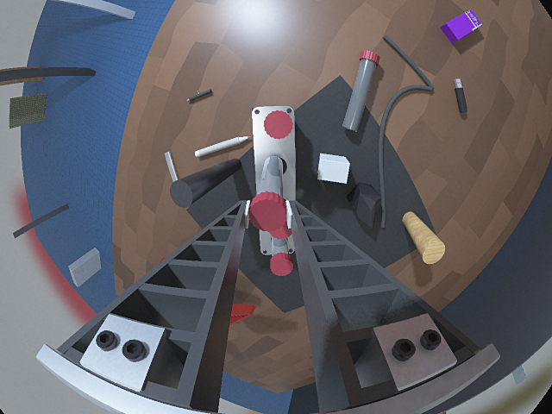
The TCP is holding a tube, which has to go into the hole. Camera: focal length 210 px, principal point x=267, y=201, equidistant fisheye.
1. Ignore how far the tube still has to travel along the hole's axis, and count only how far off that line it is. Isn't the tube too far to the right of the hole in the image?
No

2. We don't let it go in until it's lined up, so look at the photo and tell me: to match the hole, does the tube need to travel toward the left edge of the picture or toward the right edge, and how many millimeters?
Toward the right edge, 4 mm

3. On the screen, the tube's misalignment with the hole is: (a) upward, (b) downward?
(a) upward

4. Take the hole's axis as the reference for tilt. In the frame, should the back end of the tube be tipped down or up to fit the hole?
up

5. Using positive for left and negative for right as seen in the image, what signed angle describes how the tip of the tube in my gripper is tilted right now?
-4°
